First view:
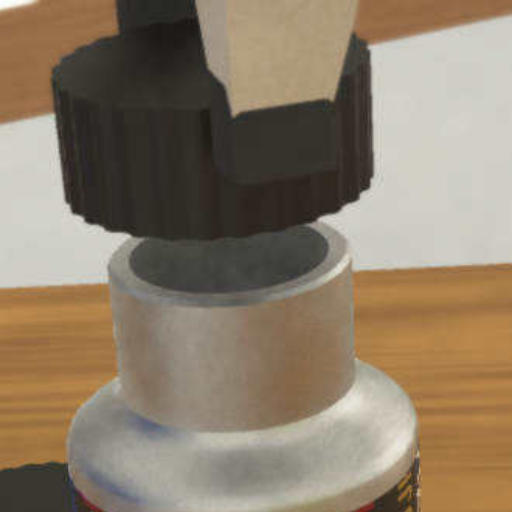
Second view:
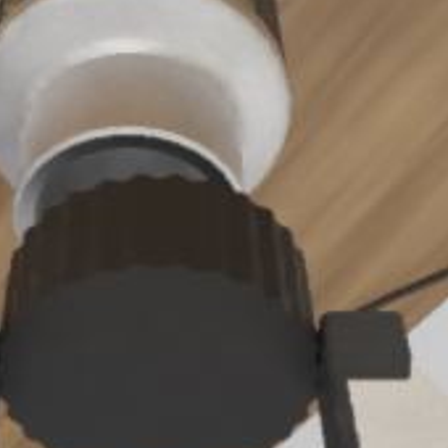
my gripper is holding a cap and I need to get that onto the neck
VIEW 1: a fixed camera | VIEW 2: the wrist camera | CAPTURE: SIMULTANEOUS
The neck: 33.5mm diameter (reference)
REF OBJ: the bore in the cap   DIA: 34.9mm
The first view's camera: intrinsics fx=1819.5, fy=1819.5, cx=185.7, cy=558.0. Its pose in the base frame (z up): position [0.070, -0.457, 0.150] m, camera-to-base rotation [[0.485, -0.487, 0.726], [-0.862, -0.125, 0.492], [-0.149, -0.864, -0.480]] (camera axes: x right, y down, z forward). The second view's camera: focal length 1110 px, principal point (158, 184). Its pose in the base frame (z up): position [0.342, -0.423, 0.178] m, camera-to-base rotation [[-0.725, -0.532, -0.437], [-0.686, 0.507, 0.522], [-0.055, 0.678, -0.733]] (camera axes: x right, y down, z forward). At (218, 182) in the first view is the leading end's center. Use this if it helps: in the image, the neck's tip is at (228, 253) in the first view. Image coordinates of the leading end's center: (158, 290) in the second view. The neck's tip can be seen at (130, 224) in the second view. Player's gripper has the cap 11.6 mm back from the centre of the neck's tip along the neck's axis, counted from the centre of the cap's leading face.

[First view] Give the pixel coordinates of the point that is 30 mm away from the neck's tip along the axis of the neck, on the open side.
(212, 32)
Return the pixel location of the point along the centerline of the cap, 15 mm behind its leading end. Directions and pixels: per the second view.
(158, 375)
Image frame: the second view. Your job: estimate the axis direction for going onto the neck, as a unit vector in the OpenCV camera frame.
[0.00, -0.64, 0.77]
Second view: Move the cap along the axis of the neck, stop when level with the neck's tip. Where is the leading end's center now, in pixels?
(158, 232)
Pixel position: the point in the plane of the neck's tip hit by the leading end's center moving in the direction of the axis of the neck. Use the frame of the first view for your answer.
(224, 265)
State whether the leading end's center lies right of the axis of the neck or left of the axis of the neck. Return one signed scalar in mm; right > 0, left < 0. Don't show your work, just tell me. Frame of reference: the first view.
-1
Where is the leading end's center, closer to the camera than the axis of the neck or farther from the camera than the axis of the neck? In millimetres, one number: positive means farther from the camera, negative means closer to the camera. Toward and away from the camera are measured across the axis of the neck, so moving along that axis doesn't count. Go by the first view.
-4
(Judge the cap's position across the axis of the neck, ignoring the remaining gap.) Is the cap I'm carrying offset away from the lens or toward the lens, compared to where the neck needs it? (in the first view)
It's offset toward the lens.
